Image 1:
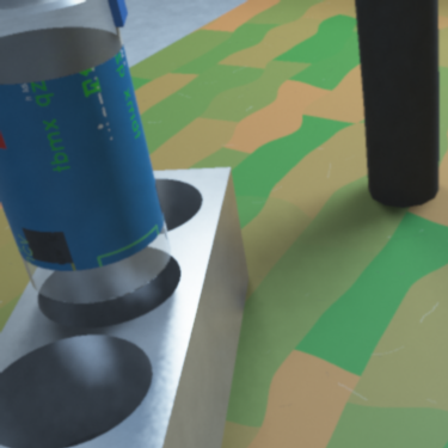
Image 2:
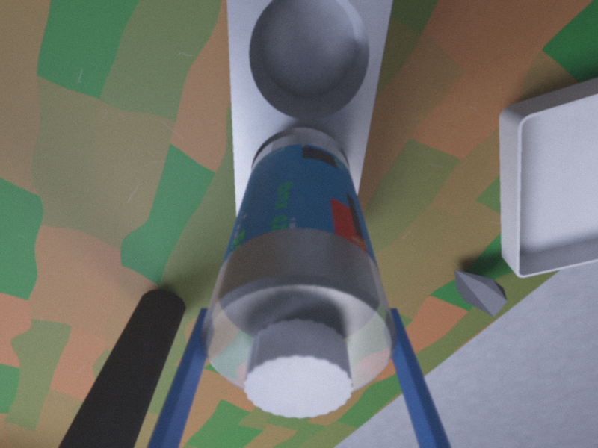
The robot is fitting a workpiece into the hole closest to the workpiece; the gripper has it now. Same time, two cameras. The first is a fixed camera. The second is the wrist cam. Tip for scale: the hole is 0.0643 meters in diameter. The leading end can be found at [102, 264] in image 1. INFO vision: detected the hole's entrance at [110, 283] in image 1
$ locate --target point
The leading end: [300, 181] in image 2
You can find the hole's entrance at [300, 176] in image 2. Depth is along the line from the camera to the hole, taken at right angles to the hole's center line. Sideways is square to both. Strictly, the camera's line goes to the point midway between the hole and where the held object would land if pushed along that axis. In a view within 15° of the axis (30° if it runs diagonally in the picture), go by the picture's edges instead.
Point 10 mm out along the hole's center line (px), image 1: [105, 265]
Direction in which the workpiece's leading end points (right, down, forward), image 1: [0.03, 0.80, 0.60]
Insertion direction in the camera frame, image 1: [0.03, 0.80, 0.60]
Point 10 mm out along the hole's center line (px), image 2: [300, 183]
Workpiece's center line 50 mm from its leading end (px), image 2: [300, 227]
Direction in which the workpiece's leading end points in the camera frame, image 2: [0.01, -0.55, 0.84]
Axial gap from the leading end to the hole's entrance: 12.3 mm
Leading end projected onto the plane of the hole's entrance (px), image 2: [300, 173]
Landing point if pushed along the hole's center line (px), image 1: [109, 286]

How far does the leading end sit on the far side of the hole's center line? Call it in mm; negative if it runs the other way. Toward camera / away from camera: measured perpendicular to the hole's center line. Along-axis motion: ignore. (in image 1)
-2.1
